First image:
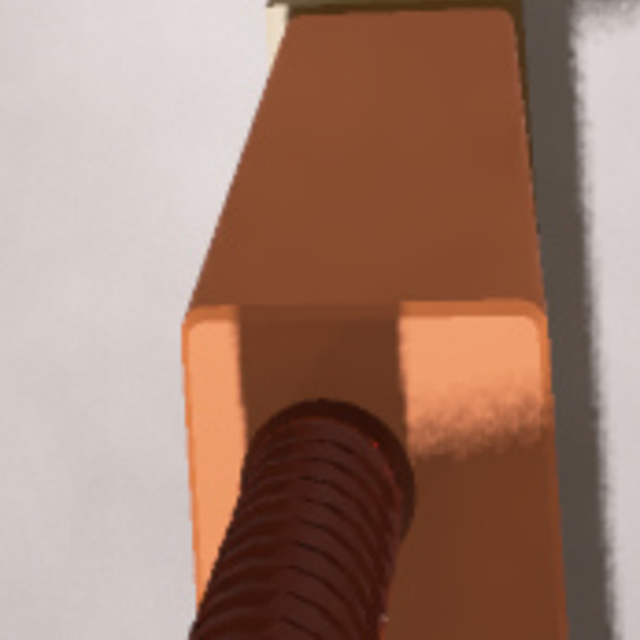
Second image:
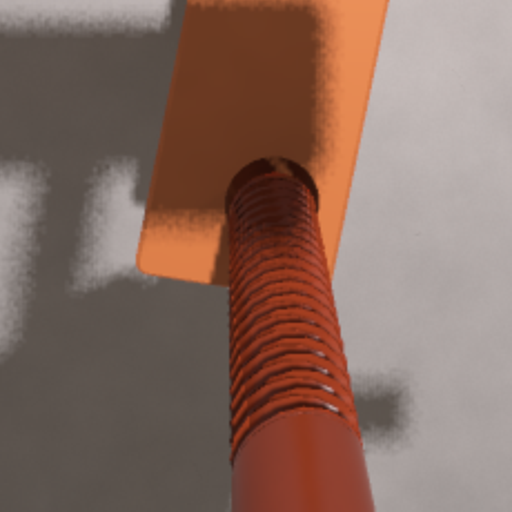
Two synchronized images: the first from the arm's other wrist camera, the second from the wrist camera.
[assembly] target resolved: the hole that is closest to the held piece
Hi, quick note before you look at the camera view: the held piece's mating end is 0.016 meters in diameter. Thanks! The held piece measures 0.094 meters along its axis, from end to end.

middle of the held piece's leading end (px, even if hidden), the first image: x=323, y=499
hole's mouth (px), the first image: x=327, y=489
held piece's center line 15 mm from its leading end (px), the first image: x=290, y=626
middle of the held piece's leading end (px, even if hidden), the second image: x=272, y=211
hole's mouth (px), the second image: x=272, y=203
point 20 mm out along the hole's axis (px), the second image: x=272, y=271
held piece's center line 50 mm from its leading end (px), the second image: x=300, y=482
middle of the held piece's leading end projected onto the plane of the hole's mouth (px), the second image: x=272, y=206
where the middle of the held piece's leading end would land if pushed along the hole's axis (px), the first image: x=325, y=484
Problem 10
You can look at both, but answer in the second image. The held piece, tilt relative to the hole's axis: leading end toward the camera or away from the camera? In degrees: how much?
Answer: toward, 5°
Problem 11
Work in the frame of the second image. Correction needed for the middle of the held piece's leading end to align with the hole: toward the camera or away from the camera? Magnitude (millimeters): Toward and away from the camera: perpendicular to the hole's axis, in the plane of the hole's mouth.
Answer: toward, 0.5 mm
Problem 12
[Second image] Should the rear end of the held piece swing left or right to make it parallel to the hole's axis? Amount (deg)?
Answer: left, 3°
